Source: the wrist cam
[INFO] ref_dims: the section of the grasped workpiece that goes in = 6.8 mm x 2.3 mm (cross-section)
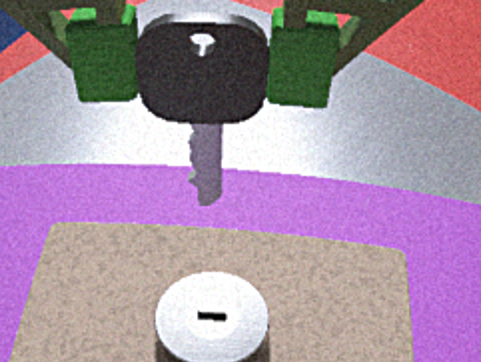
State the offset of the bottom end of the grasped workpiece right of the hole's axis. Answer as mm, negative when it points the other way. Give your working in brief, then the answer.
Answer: Tip at (204, 202), hole at (211, 316)
Gap along the axis ≈ 35.5 mm
Pushed straight in, it lands at (206, 303)
Its miss has a component of 5.5 px left
Scale that way ≈ 4.1 px/mm
Offset = 5.5 / 4.1 = 1.3 mm
Answer: -1.3

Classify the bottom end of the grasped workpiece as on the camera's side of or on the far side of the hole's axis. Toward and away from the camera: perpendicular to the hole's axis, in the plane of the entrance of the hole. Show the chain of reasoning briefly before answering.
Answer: Tip at (204, 202), hole at (211, 316)
Gap along the axis ≈ 35.5 mm
Pushed straight in, it lands at (206, 303)
Its miss has a component of 12.8 px away from the camera
Scale that way ≈ 3.34 px/mm
Offset = 12.8 / 3.34 = 3.8 mm
Answer: Far side

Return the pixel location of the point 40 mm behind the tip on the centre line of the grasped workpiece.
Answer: (202, 24)

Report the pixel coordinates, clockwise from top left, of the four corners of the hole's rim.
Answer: (197, 310), (227, 312), (226, 322), (195, 320)

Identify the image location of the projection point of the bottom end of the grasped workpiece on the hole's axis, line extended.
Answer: (211, 215)

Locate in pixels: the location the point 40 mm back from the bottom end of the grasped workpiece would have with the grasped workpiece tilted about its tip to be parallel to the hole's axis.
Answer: (202, 24)

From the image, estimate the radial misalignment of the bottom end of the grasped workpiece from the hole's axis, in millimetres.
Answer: 4.1 mm

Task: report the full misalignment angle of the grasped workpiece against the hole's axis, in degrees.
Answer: 0 deg
